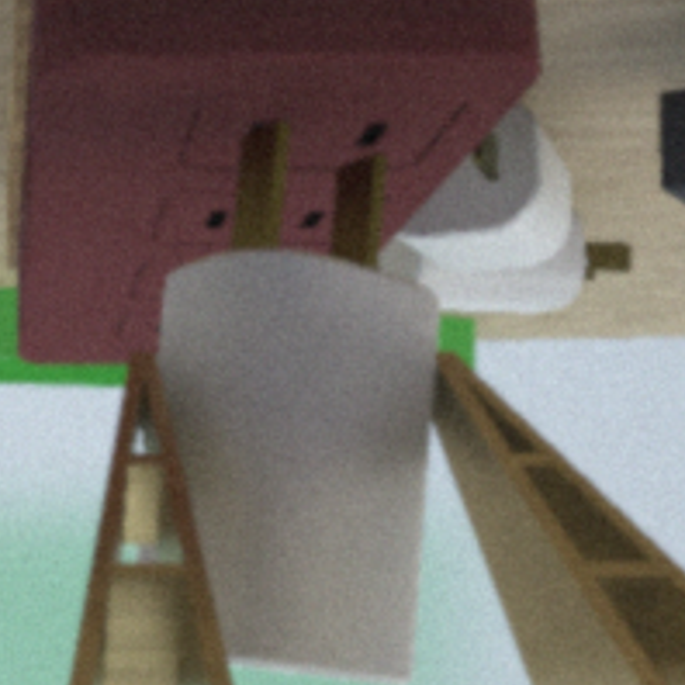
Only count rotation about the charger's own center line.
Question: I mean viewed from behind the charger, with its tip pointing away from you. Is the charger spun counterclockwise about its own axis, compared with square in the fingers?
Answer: no

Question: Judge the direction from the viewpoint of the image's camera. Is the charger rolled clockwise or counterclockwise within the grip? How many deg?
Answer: 26.3° clockwise

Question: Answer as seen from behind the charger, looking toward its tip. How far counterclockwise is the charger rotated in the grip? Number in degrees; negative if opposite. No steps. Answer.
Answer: -26.3

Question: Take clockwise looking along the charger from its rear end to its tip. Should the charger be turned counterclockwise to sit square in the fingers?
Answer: yes
